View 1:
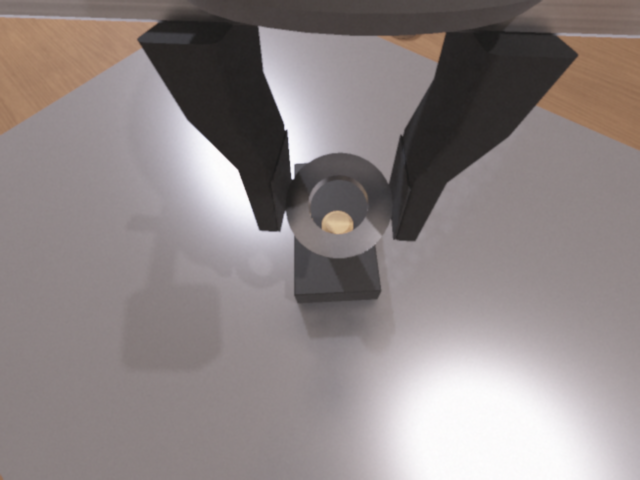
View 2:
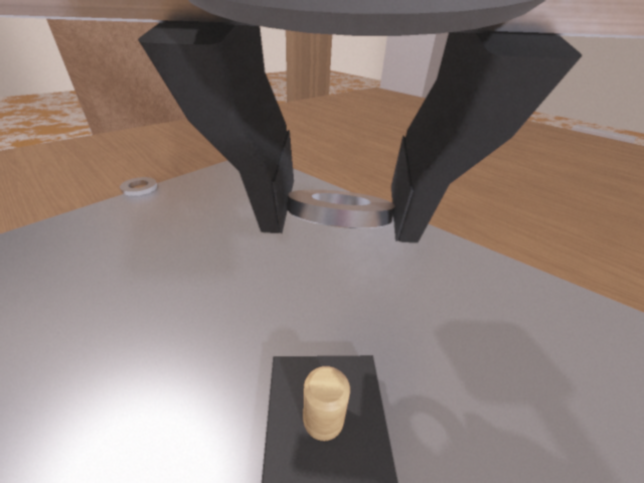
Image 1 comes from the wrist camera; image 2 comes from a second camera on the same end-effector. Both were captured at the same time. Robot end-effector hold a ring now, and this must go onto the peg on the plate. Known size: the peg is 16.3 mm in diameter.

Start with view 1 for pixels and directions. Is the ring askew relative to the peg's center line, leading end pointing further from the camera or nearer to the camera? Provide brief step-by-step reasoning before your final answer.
If it were straight, the ring would be seen about 32° from end-on
It's seen about 13° from end-on
Its top leans 32 - 13 = 19° nearer to the camera, so its leading end points further from the camera
Answer: further
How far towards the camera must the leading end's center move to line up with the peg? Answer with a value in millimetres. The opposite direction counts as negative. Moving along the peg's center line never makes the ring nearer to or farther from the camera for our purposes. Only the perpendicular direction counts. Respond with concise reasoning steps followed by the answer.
View 1: leading end at (338, 207), peg at (337, 222)
View 2: leading end at (339, 214), peg at (327, 385)
Let g be the gap along the axis, d the offset away from view 1's camera, and s the offset to the right in view 1
s ≈ 0.2 mm
In view 1 it looks 4.7 mm out along the axis: 0.48 g + 0.88 d = 4.7
In view 2 it looks 48.0 mm out along the axis: 0.47 g - 0.88 d - 0.07 s = 48.0
Solving: g = 55.5 mm, d = -24.9 mm
Answer: -24.9
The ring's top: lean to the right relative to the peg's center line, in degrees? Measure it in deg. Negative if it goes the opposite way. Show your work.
Leading end at (338, 207)
10 mm back along its center line: (337, 199)
If it were straight, that would be at (339, 189)
The difference has a component of 1.3 px to the left
At about 3.52 px/mm, that's 1.3 / 3.52 = 0.4 mm
Its top leans asin(0.4 / 10) = 2° that way, so its leading end points to the right
Answer: -2
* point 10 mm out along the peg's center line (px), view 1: (337, 212)
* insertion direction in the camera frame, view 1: [0.04, 0.43, 0.90]
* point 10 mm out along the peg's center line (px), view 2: (329, 369)
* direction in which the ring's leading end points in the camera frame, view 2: [-0.10, 0.95, 0.31]
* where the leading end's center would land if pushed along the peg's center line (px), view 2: (328, 326)
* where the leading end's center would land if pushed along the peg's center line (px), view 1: (336, 268)
